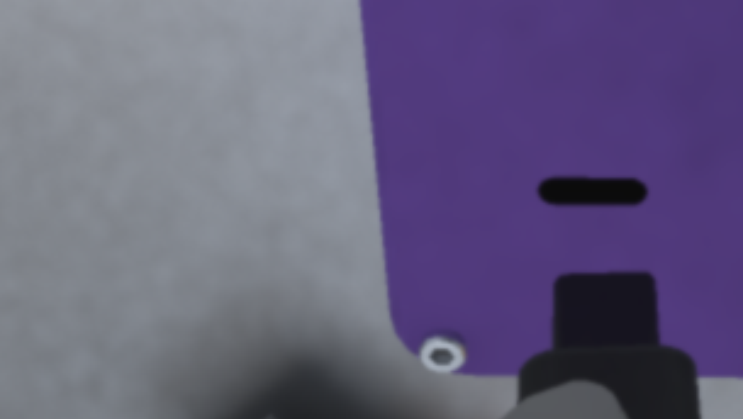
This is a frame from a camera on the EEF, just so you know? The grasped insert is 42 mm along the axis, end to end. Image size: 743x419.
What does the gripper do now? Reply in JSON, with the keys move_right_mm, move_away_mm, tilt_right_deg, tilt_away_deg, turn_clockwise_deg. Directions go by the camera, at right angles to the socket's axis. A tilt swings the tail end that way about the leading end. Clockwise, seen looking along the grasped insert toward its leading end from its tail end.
{"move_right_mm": -1.8, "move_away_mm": 0.1, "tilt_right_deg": -5, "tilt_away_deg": -4, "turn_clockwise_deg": -1}

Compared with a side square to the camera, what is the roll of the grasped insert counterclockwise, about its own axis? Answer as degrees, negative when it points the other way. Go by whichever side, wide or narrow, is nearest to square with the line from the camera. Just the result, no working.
-1

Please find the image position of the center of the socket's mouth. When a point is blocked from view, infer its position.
(592,191)

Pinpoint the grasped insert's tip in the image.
(604,280)

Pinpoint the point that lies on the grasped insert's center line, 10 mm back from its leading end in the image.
(607,372)

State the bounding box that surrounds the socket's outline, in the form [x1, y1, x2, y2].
[537, 176, 647, 206]

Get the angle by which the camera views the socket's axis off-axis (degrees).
41

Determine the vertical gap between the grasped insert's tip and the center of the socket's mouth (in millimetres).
11.7

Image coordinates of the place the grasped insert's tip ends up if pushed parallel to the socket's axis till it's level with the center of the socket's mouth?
(611,192)
